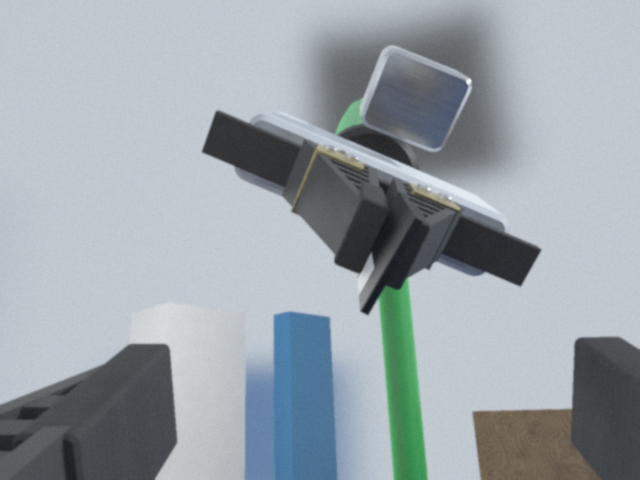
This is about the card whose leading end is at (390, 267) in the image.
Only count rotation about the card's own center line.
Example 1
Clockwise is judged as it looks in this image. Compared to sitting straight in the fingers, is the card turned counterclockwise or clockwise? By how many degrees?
4 degrees clockwise

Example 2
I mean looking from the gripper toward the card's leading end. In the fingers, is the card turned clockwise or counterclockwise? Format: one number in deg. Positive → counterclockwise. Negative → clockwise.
4

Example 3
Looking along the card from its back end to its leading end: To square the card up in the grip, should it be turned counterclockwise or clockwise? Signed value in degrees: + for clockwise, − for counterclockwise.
4
